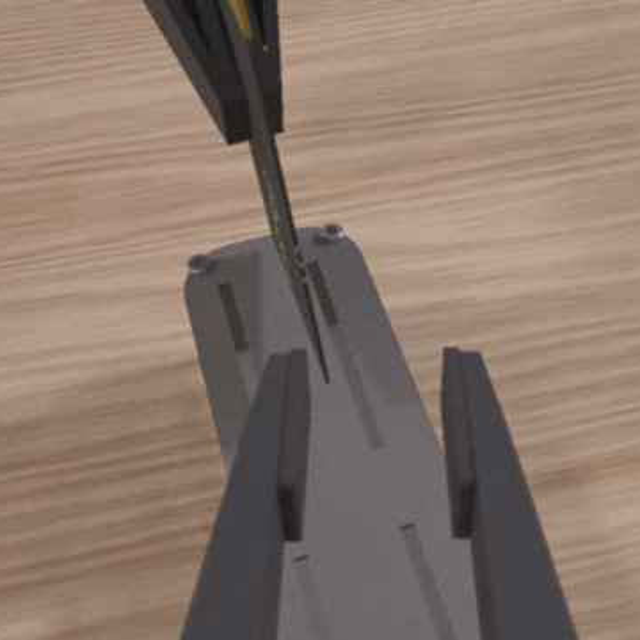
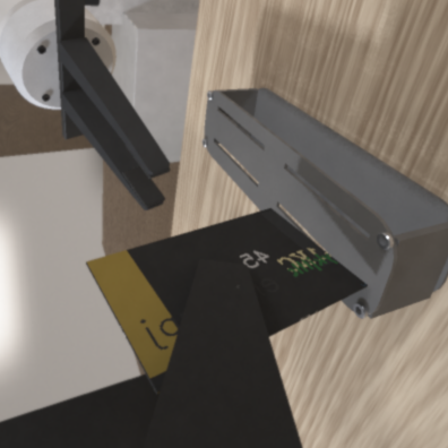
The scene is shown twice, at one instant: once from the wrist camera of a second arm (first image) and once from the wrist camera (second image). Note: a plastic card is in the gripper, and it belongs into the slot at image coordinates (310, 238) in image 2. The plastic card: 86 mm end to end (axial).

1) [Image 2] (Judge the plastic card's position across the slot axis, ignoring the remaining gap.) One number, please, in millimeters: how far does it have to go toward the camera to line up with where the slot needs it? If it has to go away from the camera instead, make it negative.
-11.7 mm
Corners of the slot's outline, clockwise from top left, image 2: x=277, y=201, x=355, y=279, x=353, y=285, x=276, y=206
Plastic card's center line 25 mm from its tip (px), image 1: x=276, y=210
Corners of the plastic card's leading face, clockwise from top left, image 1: x=273, y=240, x=277, y=239, x=329, y=379, x=324, y=380
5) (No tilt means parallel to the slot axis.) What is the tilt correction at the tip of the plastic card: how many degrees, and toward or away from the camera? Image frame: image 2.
8° toward the camera
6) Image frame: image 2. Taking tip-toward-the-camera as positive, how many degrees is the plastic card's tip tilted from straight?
-8 degrees
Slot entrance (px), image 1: x=342, y=348
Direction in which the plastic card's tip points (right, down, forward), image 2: [0.83, -0.14, 0.54]
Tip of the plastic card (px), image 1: x=298, y=304
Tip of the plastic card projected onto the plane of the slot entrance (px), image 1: x=302, y=324
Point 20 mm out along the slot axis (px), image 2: x=272, y=247
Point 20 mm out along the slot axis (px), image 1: x=335, y=288
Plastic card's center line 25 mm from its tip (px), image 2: x=268, y=260
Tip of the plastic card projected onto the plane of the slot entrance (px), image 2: x=328, y=239
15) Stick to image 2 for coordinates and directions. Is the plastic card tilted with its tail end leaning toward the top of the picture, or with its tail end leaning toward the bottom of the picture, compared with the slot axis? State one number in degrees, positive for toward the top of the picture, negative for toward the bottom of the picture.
-5
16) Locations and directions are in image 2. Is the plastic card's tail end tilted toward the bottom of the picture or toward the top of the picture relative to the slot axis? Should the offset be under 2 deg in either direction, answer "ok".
Down
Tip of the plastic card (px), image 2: x=314, y=242
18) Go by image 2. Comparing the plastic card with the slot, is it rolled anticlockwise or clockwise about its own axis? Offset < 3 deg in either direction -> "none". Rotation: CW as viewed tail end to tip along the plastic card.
none
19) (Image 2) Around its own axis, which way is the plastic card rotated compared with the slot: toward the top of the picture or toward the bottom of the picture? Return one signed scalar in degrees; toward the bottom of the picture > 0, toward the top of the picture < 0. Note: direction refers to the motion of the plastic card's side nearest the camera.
0
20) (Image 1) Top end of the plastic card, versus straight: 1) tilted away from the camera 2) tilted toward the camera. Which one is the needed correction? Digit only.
2
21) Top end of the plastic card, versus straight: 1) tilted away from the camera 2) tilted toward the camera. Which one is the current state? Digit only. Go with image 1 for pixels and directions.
1
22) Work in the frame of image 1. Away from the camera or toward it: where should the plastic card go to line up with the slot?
Toward it
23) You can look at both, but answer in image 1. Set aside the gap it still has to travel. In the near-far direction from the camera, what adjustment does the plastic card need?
Move it nearer the camera.
